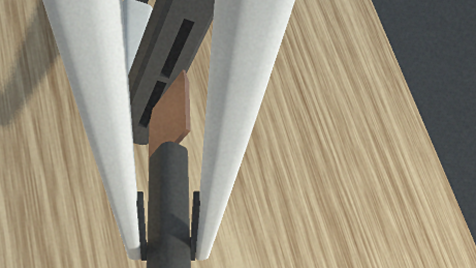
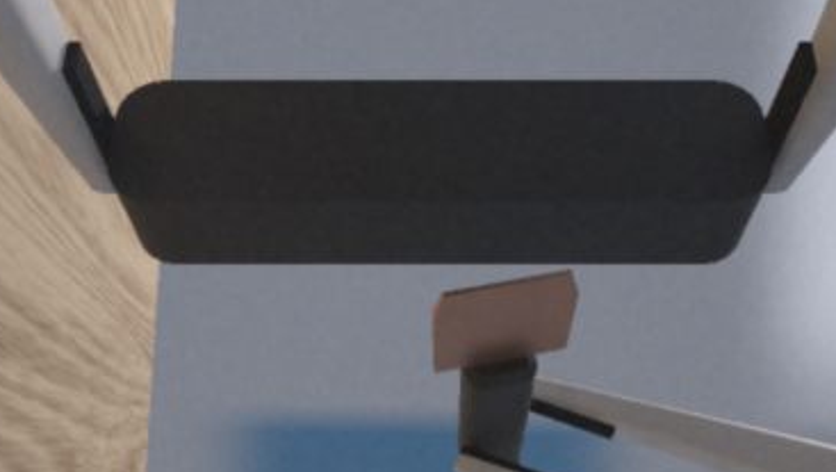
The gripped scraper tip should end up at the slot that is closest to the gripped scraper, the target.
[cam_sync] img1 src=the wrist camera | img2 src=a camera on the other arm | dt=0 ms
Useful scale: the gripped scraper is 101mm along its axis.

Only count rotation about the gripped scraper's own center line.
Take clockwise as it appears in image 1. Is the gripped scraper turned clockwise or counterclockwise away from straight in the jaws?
clockwise
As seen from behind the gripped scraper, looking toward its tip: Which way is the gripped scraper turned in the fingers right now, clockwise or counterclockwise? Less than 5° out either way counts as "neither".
clockwise
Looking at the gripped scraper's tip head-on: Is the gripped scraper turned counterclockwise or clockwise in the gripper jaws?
counterclockwise
